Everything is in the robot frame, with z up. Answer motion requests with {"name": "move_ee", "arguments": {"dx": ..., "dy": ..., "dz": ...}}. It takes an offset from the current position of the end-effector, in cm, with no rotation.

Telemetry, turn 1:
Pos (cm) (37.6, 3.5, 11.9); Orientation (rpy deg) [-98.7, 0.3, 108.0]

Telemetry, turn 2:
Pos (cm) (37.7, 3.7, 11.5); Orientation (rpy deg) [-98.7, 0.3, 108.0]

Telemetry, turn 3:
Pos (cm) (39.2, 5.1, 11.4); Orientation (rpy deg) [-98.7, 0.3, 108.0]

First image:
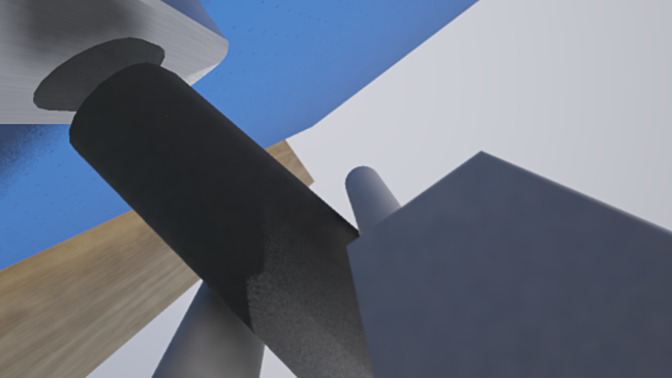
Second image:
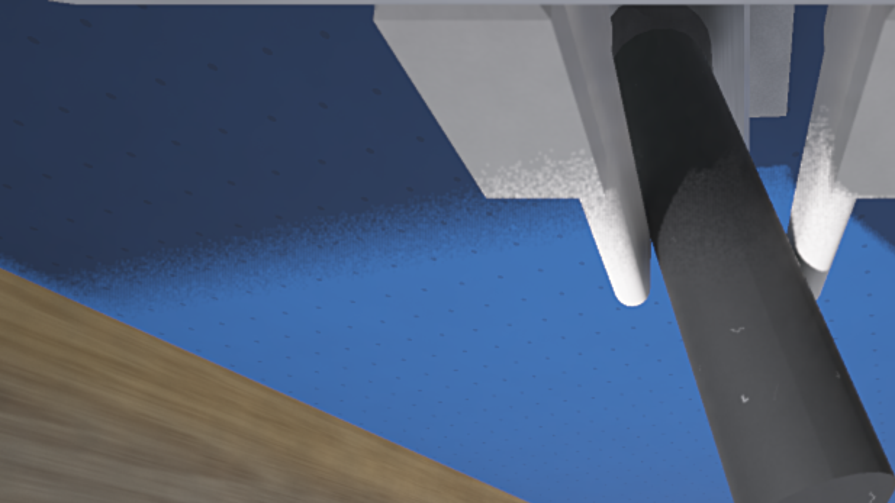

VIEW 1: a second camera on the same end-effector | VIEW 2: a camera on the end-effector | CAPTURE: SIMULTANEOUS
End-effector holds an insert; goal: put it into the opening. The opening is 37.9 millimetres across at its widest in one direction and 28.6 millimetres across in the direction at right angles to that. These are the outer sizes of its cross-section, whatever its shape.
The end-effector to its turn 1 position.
{"name": "move_ee", "arguments": {"dx": -1.6, "dy": -1.6, "dz": 0.5}}
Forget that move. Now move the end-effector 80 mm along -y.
{"name": "move_ee", "arguments": {"dx": 0.0, "dy": -8.0, "dz": 0.0}}
